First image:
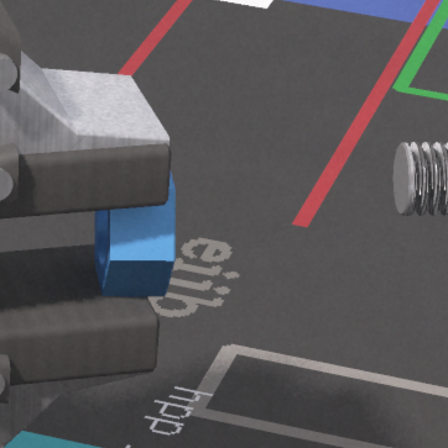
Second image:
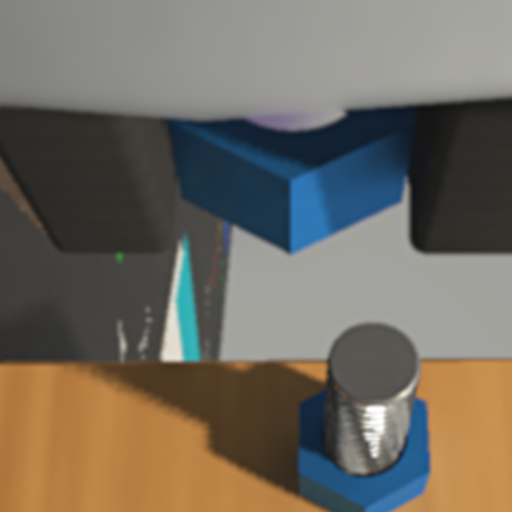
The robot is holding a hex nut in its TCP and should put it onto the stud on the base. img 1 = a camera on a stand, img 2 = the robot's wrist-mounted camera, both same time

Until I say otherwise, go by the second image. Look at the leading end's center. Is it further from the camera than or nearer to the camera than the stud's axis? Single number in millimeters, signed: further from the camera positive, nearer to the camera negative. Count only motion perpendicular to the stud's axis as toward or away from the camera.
1.7
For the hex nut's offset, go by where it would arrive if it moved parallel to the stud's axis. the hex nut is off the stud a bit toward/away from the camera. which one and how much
away, 1.7 mm
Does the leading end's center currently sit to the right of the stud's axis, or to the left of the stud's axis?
Left
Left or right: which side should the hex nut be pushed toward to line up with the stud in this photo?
right
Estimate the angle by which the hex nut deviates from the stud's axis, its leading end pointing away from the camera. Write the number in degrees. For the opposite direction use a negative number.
0
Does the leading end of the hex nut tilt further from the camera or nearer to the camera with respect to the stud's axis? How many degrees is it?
0°
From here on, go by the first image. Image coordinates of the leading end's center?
x=166, y=226
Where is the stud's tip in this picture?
x=400, y=179
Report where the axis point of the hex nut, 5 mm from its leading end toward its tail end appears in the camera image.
x=128, y=225
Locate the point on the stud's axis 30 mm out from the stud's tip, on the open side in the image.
x=173, y=179
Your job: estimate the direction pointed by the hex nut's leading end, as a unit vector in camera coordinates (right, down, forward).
[0.99, 0.01, 0.15]
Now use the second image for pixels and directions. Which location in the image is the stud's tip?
x=374, y=361
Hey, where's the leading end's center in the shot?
x=292, y=150
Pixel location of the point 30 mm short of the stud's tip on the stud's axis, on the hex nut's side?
x=400, y=174
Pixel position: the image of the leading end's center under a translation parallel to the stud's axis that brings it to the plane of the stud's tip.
x=297, y=343
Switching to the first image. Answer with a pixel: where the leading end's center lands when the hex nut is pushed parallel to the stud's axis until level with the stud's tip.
x=391, y=224
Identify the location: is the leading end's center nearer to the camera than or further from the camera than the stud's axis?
Further
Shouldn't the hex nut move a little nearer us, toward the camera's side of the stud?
Yes
